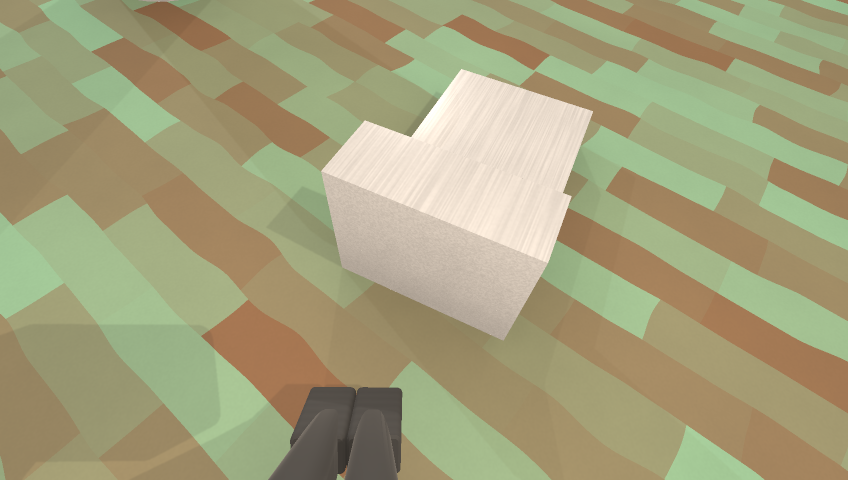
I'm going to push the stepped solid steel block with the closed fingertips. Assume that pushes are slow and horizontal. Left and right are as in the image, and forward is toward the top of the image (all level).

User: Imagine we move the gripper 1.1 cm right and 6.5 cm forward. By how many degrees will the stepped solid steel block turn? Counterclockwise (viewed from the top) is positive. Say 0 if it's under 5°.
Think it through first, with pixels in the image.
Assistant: The push goes from (356, 402) to (412, 187).
In the image, it goes mostly up.
The center of mass is at (470, 190).
The push's line passes left of the center of mass.
Pushing up, left of the center of mass, turns it clockwise.
Answer: -13
